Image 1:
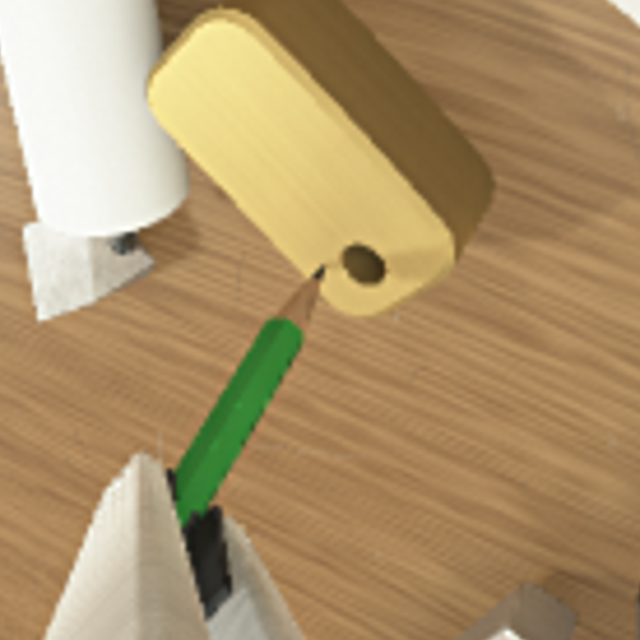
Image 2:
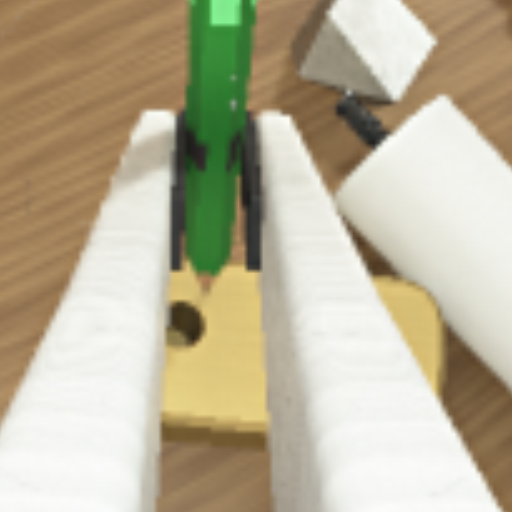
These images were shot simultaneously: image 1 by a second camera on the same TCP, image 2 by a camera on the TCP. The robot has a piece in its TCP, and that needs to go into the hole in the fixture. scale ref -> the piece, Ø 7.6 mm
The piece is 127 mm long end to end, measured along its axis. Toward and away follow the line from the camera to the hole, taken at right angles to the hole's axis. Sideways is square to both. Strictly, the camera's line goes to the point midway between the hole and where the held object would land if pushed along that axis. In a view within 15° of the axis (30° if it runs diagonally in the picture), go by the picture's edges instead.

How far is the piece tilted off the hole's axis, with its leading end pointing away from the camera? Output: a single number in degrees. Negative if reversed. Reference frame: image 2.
-2
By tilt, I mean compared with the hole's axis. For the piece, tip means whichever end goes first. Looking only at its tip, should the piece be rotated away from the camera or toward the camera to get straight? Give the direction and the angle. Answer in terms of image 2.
Away from the camera, 2°
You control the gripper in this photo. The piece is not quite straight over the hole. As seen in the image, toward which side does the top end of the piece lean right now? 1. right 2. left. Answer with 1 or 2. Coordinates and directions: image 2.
2
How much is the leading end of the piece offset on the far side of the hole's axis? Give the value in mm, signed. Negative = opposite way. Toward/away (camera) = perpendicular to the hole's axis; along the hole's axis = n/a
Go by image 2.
7.5
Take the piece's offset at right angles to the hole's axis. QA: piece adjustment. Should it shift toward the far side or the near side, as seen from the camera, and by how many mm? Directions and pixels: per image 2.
Near side, 7.5 mm
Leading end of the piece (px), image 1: [324, 266]
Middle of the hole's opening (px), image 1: [362, 265]
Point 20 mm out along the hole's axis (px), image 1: [312, 335]
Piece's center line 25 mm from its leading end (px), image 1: [262, 370]
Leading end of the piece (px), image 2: [205, 291]
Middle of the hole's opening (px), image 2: [181, 324]
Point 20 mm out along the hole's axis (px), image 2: [195, 295]
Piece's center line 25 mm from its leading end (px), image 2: [209, 234]
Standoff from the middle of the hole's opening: 0.2 mm
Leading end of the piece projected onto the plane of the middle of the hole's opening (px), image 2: [205, 291]
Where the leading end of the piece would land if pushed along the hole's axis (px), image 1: [324, 265]
